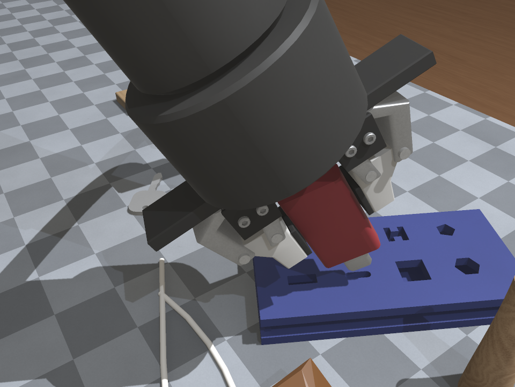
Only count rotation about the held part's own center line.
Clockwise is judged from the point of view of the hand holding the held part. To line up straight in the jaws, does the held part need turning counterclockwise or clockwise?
Counterclockwise
